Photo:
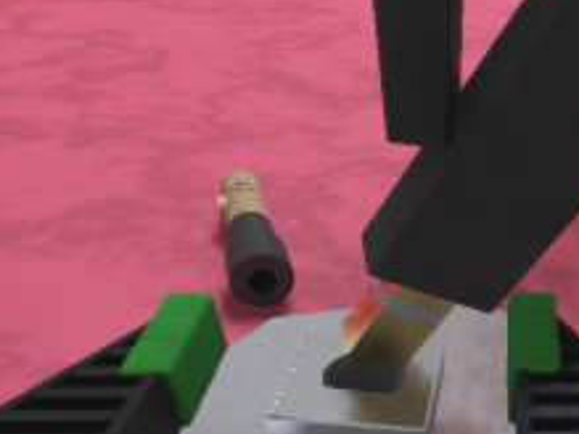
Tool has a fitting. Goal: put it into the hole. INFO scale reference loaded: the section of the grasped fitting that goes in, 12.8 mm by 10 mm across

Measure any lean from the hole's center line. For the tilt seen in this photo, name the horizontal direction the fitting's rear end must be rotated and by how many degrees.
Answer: Left, 29°
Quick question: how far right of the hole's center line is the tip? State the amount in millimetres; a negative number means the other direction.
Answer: 1.7
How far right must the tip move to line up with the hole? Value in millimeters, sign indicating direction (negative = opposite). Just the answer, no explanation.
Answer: -1.7
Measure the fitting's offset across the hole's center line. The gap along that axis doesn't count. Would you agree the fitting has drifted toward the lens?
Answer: No
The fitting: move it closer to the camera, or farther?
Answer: Closer
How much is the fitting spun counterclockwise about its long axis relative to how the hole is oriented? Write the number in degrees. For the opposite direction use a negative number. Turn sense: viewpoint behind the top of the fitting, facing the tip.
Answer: 22
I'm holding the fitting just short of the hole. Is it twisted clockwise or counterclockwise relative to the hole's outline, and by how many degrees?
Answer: Counterclockwise, 22 degrees.
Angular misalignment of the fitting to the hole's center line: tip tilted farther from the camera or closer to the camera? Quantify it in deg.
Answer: 11° farther
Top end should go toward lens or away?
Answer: away
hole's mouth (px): x=363, y=375
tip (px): x=373, y=345
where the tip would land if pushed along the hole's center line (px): x=373, y=360
